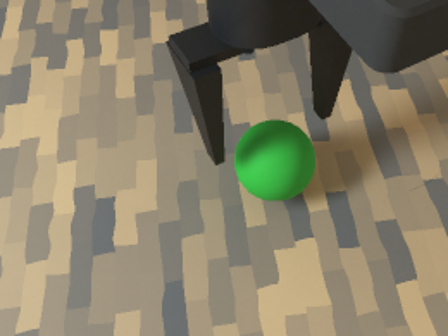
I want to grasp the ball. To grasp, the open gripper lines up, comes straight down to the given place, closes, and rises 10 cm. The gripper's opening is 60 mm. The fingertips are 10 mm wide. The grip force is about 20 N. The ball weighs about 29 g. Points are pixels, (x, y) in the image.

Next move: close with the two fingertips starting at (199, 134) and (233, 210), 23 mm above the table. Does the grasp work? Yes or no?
No
